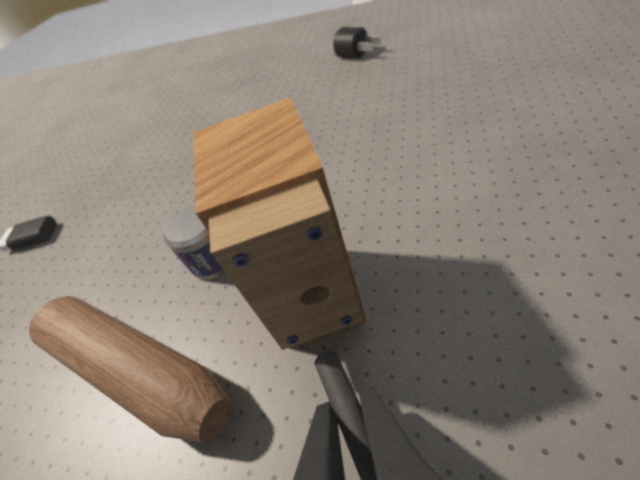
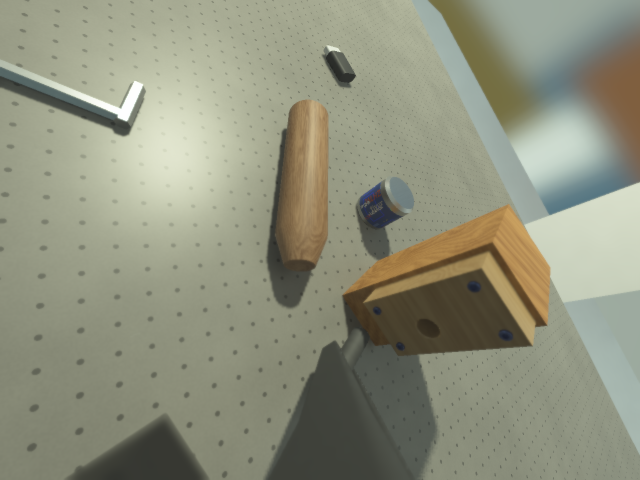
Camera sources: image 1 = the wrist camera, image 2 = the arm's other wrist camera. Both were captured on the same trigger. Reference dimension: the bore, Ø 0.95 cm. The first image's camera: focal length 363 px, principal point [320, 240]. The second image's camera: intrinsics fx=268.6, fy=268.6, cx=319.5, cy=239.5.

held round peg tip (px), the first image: [324, 356]
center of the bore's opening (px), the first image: [316, 296]
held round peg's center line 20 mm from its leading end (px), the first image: [346, 408]
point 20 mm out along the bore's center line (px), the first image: [333, 355]
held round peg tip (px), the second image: [362, 332]
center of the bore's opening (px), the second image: [427, 329]
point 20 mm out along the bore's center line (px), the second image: [409, 363]
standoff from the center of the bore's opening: 3.6 mm
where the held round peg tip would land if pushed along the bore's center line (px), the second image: [365, 327]
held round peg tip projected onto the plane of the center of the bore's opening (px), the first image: [322, 347]
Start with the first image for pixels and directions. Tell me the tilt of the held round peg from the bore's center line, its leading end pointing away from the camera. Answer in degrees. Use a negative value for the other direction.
1
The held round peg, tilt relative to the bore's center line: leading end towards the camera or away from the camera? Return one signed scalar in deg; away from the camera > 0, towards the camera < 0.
1
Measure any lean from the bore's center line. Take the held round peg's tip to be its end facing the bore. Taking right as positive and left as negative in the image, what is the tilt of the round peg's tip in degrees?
-7°
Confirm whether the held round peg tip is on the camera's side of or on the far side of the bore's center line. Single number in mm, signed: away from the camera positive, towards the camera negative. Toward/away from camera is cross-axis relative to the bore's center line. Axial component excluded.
33.0
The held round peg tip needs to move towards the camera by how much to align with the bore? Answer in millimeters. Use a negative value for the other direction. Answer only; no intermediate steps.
33.0
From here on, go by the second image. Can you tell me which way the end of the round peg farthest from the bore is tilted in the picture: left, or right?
Right
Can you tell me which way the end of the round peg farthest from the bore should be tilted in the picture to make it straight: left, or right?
Left
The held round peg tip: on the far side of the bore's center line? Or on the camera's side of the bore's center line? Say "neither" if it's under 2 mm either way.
far side
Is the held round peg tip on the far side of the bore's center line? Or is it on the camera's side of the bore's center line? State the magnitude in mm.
24.7 mm to the far side
